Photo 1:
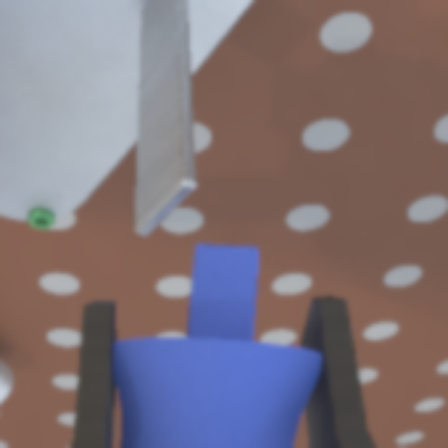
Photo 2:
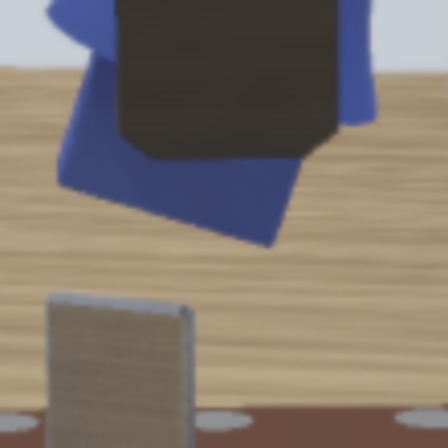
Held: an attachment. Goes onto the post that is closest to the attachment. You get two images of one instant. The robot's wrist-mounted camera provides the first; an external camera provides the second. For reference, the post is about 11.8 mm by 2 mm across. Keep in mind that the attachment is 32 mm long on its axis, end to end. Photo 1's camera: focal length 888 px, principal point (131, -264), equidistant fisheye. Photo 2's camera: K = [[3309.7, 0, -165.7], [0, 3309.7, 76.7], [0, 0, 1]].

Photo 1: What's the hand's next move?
Tilt the attachment's rear end 7° right and 18° towards the camera, pivoting on its leading end. Roll it 29° clockwise, as seen from its rear end. Move the attachment 6.3 mm left and 3.9 mm towards the camera. Then guide it straight on.
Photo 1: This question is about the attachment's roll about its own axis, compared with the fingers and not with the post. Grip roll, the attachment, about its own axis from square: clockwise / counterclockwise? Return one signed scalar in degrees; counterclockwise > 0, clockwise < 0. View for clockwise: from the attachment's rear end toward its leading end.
1
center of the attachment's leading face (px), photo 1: (223, 265)
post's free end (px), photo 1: (164, 211)
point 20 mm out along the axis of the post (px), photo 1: (165, 360)
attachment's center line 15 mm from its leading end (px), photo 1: (212, 391)
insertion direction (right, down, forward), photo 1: [0.02, -0.37, 0.93]
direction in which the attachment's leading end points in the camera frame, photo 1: [0.12, -0.63, 0.77]
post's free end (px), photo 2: (118, 298)
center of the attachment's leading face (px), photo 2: (163, 206)
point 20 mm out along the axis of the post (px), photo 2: (115, 21)
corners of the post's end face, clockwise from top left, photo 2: (50, 293), (57, 291), (188, 304), (182, 306)
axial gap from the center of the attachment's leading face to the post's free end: 5.5 mm
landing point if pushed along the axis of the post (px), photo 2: (163, 279)
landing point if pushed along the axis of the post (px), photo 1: (220, 229)
